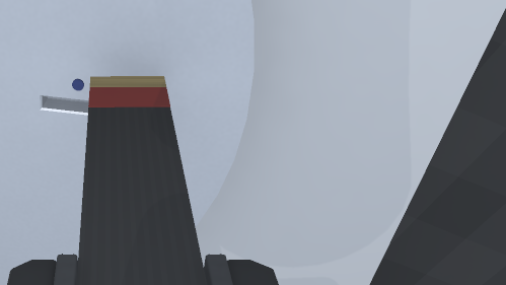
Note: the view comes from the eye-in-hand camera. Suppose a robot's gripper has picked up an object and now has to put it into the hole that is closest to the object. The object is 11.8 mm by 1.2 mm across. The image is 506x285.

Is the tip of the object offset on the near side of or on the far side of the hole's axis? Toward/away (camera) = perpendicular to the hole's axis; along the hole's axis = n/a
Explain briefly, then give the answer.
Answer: Tip at (127, 79), hole at (78, 106)
Gap along the axis ≈ 1.1 mm
Pushed straight in, it lands at (128, 76)
Its miss has a component of 46.1 px to the near side
Scale that way ≈ 5.36 px/mm
Offset = 46.1 / 5.36 = 8.6 mm
=> Near side

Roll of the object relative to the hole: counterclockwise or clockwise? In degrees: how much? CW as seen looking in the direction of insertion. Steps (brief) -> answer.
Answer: Across its tip, its midline runs from (90, 79) to (164, 79)
Matched to the hole, that would run from (90, 78) to (163, 81)
So it's rolled about 3° counterclockwise
=> Counterclockwise, 3°

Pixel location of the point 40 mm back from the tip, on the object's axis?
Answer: (139, 256)

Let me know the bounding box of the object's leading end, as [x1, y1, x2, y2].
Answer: [90, 76, 164, 83]

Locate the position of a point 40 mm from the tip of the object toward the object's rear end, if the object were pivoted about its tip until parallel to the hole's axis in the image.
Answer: (75, 252)
